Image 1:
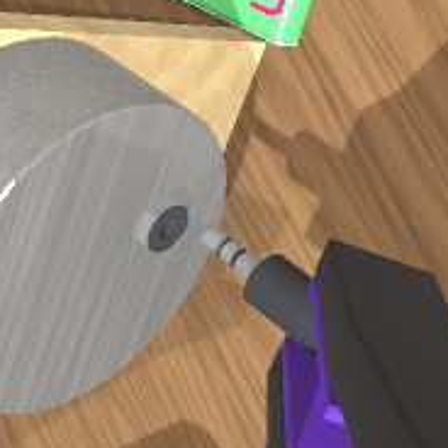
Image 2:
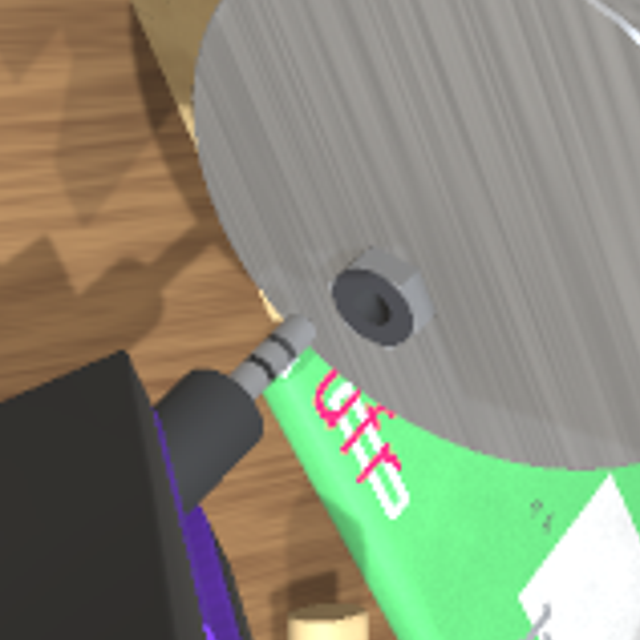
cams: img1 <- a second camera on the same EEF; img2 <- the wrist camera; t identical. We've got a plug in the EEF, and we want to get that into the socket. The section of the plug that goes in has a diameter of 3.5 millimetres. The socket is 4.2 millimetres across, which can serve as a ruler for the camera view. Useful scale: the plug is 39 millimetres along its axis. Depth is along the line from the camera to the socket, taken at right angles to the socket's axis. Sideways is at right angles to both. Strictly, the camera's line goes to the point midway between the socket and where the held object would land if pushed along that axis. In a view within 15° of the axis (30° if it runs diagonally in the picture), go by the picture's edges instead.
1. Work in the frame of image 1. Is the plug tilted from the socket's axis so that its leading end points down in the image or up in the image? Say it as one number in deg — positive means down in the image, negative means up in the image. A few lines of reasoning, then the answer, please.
Leading end at (206, 233)
20 mm back along its center line: (291, 299)
If it were straight, that would be at (293, 298)
The difference has a component of 2.2 px down in the image
At about 6.31 px/mm, that's 2.2 / 6.31 = 0.3 mm
Its back end leans asin(0.3 / 20) = 1° that way, so its leading end points up in the image
Answer: -1

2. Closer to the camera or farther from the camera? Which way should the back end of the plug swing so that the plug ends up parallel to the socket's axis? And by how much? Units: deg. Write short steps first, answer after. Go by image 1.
If it were straight, the plug would be seen about 59° from end-on
It's seen about 57° from end-on
Its back end leans 59 - 57 = 2° closer to the camera, so its leading end points farther from the camera
Answer: farther, 2°

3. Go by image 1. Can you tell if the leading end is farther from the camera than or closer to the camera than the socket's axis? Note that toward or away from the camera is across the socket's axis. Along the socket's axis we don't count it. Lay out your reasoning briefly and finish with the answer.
Image 1: leading end at (206, 233), socket at (168, 228)
Image 2: leading end at (304, 324), socket at (372, 307)
Let g be the gap along the axis, d the offset away from image 1's camera, and s the offset downward in image 1
s ≈ -3.2 mm
In image 1 it looks 5.6 mm out along the axis: 0.84 g + 0.54 d + 0.01 s = 5.6
In image 2 it looks -3.5 mm across the axis (down is positive): -0.89 d - 0.45 s = -3.5
Solving: g = 3.1 mm, d = 5.6 mm
Answer: farther

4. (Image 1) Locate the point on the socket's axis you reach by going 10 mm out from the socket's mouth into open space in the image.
(210, 260)

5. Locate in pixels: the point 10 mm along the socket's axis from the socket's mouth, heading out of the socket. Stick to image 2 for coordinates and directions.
(311, 366)

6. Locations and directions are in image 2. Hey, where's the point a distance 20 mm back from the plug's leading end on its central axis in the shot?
(185, 445)

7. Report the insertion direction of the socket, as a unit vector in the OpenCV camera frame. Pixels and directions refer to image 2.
[0.68, -0.60, 0.41]

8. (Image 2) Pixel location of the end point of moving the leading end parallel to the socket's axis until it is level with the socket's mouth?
(322, 307)

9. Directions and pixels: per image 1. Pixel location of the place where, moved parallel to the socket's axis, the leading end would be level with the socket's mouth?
(194, 224)

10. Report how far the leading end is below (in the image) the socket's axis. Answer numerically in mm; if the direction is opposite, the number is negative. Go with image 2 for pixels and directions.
-3.4

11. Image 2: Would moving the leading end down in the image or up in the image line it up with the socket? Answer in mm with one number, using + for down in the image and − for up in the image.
3.4
